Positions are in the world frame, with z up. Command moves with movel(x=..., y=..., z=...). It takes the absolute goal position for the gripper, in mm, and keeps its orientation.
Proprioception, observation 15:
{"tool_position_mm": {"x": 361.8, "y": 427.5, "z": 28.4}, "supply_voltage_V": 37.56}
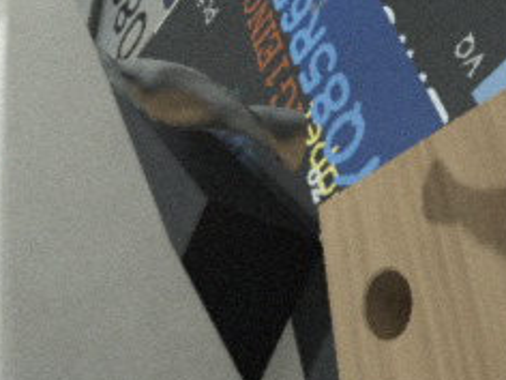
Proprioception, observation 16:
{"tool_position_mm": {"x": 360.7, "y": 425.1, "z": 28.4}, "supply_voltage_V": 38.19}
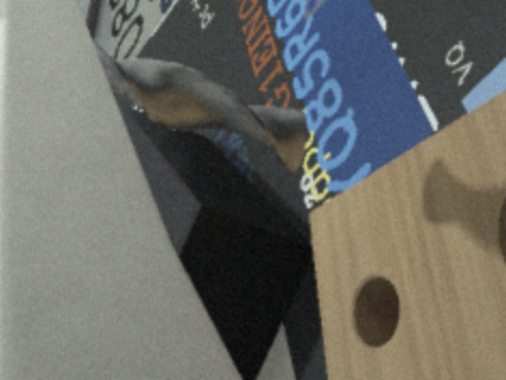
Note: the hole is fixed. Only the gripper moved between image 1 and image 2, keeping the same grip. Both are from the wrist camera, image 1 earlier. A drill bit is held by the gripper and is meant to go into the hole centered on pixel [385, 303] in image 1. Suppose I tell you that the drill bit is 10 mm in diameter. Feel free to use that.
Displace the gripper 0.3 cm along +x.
movel(x=363.7, y=425.1, z=28.4)

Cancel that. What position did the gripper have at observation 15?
{"x": 361.8, "y": 427.5, "z": 28.4}

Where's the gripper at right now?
{"x": 360.7, "y": 425.1, "z": 28.4}
